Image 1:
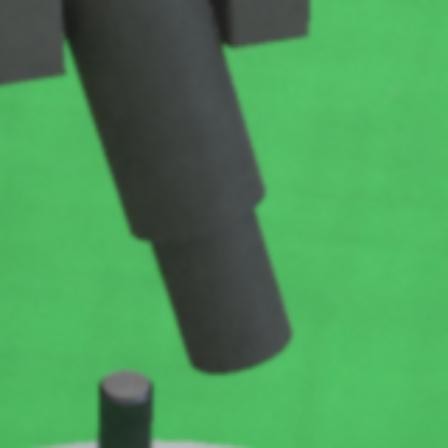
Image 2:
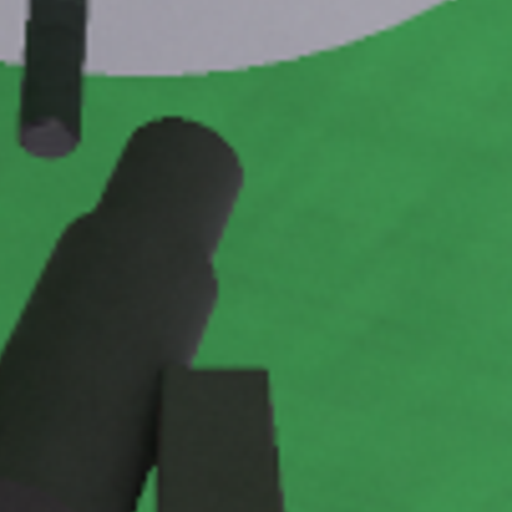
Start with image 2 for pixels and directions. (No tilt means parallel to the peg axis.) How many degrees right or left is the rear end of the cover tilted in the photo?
15° left.

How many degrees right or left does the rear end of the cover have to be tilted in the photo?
15° right.

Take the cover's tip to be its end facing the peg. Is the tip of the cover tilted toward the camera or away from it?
away

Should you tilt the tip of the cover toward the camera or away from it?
toward

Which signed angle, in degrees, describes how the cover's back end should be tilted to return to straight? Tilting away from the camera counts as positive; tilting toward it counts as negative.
+16°

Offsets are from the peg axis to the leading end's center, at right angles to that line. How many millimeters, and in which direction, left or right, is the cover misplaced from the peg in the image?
11.1 mm, right

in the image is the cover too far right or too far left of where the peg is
too far right

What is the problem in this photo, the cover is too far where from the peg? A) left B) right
B
